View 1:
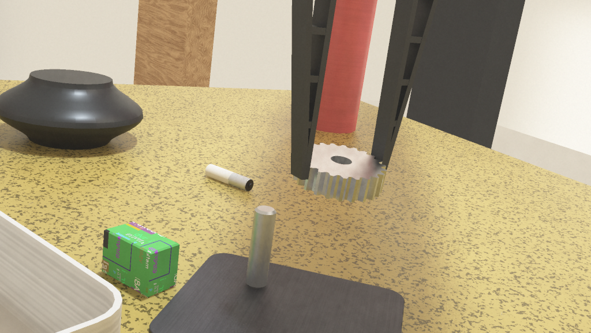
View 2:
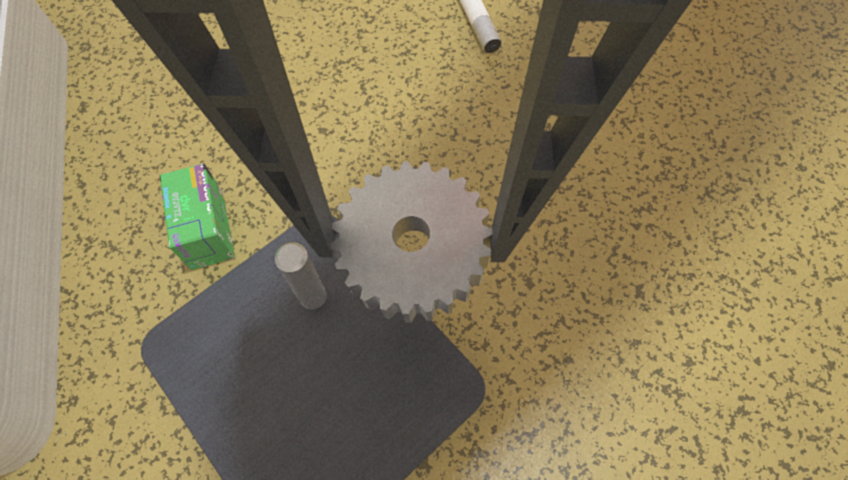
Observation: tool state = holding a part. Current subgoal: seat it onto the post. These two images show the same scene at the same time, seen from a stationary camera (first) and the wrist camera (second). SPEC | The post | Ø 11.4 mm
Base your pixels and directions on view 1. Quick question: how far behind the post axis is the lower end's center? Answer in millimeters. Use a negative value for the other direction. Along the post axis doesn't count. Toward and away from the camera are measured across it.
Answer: 25.6

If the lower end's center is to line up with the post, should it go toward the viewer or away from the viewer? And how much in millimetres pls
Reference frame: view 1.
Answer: 25.6 mm toward

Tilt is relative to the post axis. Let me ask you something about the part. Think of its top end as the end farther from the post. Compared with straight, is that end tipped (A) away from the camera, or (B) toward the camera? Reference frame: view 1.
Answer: B
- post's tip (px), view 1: (265, 208)
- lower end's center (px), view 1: (336, 181)
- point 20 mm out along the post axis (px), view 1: (270, 171)
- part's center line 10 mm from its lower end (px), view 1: (340, 165)
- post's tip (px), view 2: (290, 255)
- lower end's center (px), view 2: (413, 247)
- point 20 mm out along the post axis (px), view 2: (276, 230)
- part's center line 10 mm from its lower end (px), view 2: (411, 237)
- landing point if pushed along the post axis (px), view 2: (414, 262)
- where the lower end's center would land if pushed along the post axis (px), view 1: (333, 202)
